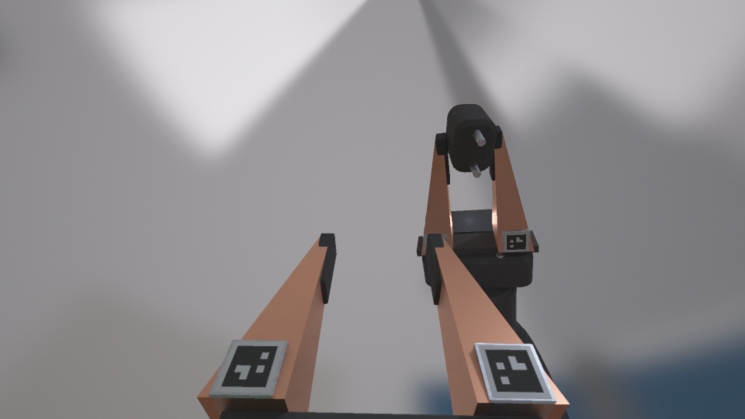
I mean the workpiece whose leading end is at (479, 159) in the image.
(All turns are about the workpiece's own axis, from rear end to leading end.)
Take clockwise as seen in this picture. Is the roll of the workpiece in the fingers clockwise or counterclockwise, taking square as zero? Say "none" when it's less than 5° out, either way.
Clockwise
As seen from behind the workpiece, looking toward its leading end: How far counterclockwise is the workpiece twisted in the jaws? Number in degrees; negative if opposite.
9
